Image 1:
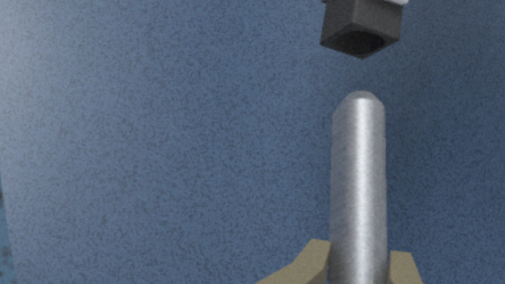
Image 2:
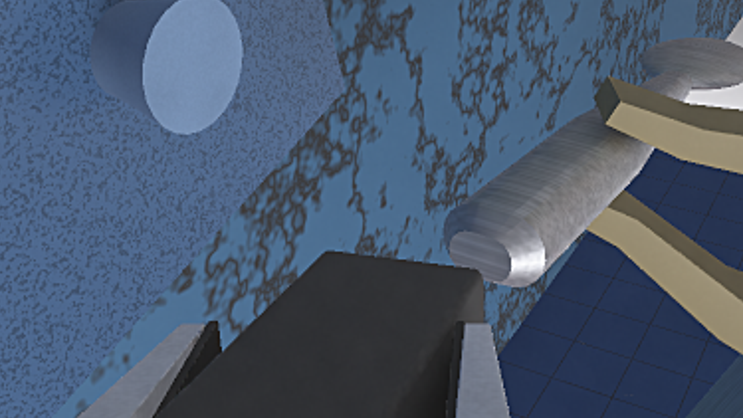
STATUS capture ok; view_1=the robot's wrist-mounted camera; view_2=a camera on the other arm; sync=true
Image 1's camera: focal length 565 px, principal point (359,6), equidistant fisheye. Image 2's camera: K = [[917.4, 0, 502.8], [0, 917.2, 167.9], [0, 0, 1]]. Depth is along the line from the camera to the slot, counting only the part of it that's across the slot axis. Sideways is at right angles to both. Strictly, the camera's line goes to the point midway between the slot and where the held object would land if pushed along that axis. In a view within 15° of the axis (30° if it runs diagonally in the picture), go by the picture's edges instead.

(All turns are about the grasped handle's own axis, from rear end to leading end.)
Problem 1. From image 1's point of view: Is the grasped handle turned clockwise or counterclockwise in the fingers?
clockwise
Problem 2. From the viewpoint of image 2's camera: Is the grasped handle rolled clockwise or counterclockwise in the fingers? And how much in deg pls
counterclockwise, 24°
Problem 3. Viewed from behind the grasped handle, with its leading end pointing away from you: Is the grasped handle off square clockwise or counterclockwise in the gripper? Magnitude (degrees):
clockwise, 24°
